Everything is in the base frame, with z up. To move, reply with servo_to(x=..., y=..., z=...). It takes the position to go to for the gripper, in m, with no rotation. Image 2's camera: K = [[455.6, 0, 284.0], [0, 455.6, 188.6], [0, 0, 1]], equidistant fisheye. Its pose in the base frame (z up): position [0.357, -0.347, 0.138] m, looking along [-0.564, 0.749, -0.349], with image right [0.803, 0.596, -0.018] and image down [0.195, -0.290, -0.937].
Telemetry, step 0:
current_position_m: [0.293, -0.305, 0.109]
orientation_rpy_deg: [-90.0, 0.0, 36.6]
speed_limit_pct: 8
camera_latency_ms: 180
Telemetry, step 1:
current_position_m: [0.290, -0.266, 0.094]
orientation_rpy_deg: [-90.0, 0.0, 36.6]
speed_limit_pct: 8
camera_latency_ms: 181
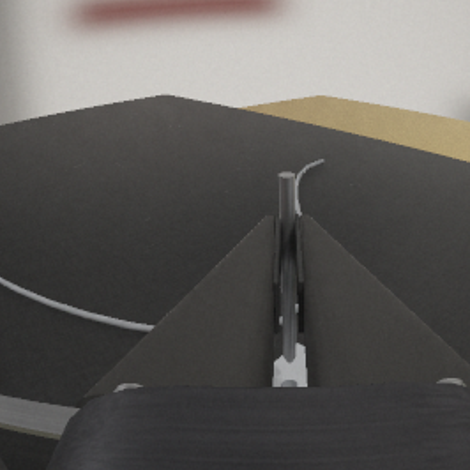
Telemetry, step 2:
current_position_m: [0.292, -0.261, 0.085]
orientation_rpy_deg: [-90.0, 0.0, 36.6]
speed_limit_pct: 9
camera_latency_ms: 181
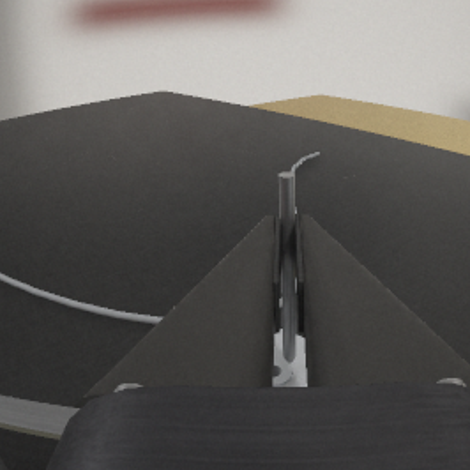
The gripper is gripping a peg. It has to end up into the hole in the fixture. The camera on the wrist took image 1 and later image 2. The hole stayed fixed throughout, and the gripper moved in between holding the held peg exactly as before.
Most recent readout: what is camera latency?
181 ms
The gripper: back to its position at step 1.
servo_to(x=0.290, y=-0.266, z=0.094)
